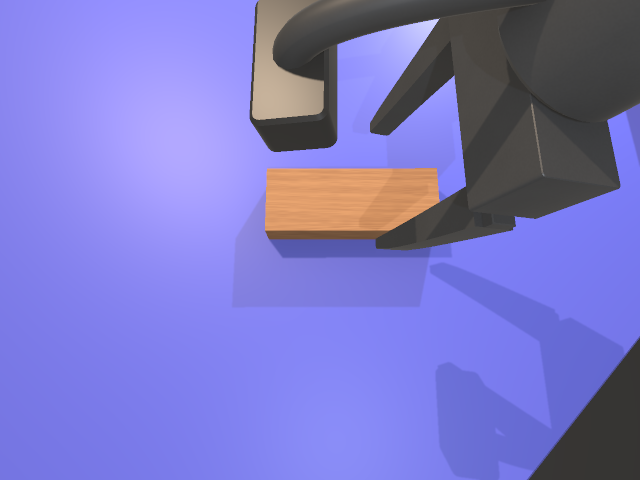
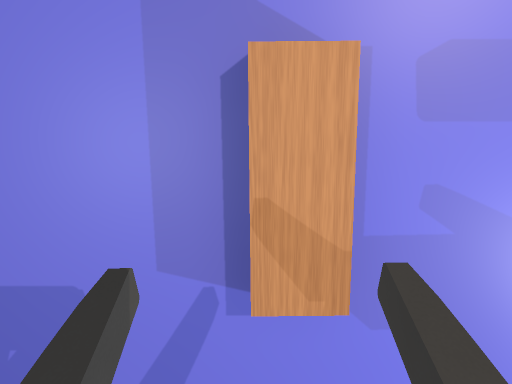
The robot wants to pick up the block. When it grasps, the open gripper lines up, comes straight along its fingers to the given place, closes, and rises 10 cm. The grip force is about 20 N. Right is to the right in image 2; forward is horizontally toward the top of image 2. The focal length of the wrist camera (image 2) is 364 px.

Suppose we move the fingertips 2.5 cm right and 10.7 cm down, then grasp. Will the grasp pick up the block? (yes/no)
yes
